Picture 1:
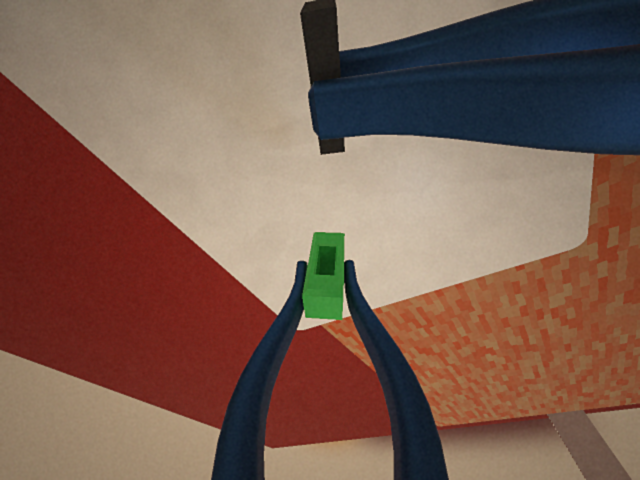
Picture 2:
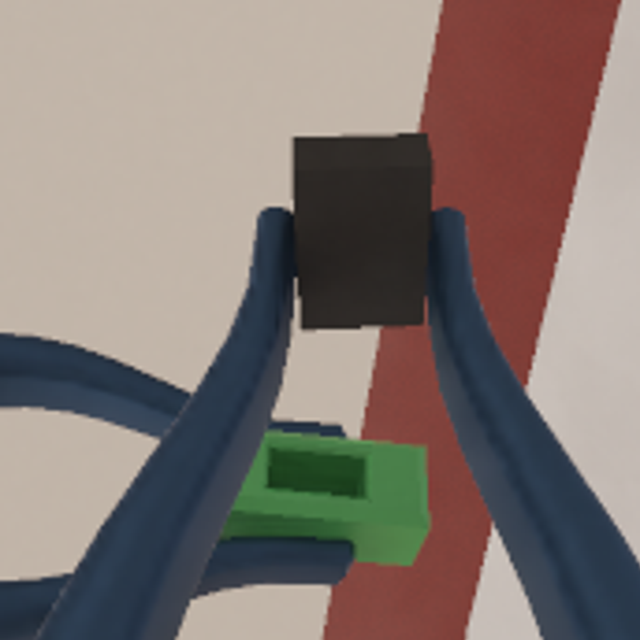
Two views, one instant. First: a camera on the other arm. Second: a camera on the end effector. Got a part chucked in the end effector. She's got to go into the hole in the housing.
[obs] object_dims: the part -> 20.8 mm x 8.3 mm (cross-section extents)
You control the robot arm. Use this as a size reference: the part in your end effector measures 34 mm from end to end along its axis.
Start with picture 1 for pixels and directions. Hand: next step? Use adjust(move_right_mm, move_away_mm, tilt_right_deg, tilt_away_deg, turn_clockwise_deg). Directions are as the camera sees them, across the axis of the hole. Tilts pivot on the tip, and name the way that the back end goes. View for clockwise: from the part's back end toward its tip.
adjust(-3.1, 1.2, 6, 9, 4)
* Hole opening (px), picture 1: [326, 258]
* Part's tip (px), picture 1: [332, 138]
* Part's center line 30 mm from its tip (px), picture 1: [321, 27]
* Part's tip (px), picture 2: [360, 310]
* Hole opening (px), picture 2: [318, 470]
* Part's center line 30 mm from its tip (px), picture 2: [361, 174]
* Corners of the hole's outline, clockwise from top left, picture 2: [270, 445], [367, 455], [367, 496], [267, 486]
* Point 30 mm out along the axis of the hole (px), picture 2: [338, 397]
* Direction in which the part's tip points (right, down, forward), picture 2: [0.00, 0.80, 0.60]
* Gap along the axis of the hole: 62.6 mm
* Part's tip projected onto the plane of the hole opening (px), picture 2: [313, 483]
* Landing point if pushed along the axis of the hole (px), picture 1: [332, 259]
